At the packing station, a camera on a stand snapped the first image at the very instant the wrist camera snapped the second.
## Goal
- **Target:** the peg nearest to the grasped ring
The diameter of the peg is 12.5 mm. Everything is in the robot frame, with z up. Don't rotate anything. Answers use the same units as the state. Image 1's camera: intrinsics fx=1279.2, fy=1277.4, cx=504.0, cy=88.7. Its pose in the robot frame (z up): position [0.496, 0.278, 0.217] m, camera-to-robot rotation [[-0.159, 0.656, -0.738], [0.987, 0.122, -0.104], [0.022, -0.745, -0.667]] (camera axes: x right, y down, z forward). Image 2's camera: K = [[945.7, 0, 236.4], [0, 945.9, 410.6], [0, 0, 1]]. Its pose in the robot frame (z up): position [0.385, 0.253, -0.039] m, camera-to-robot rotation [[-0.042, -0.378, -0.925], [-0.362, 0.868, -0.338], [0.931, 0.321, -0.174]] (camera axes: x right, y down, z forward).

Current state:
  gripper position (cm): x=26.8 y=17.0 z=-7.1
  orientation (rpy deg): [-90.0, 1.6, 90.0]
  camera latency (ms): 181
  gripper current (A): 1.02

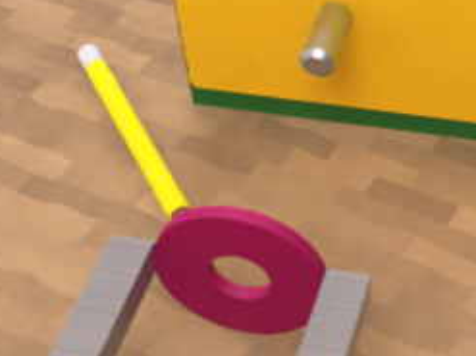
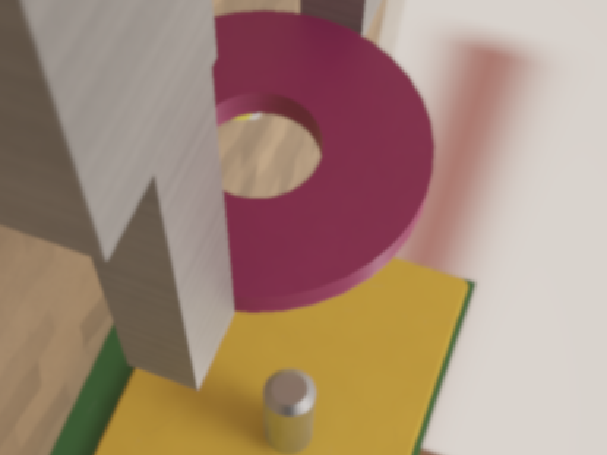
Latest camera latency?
181 ms

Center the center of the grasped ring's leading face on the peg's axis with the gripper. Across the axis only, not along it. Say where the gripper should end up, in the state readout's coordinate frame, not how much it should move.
x=26.8 y=16.9 z=-6.6
